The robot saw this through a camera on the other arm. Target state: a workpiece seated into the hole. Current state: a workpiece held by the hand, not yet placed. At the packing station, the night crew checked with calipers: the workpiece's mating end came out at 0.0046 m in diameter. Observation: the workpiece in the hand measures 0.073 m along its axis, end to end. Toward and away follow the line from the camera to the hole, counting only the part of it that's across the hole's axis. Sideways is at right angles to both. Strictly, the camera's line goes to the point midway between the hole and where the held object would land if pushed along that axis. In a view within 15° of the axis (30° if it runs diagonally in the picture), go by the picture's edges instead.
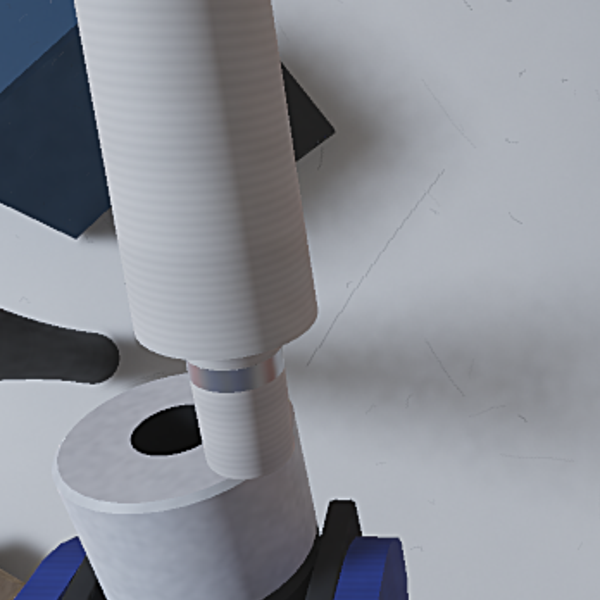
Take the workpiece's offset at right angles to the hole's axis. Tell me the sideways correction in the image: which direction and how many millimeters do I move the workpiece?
Left, 4 mm
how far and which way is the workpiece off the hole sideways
4 mm right
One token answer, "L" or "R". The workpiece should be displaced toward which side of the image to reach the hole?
L
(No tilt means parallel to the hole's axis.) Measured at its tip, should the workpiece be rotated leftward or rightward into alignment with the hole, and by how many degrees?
Rightward, 4°
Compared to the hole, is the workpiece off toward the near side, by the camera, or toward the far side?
Toward the near side, 7 mm.
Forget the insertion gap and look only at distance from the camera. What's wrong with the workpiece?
Too close to the camera.
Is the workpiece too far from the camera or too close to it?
Too close to the camera, by 7 mm.
